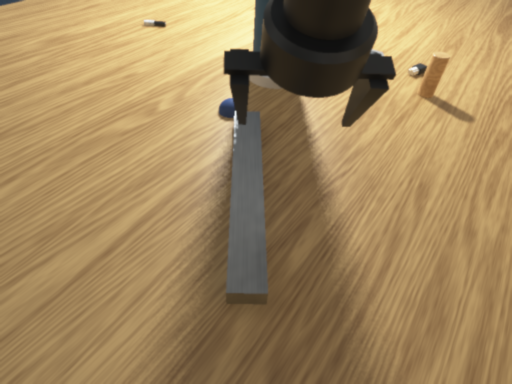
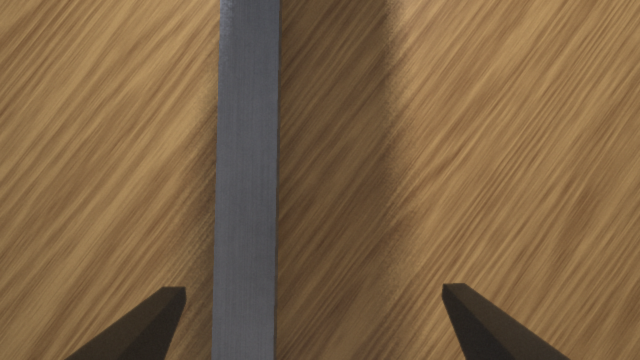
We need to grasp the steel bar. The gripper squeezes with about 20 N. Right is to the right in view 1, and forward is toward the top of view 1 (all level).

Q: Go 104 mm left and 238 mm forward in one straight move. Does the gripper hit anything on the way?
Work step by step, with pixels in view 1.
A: Path of the gripper's tip: (294, 123) to (204, 22)
Height above the table: 100 mm to 100 mm
Nothing is in the way.
Answer: No.
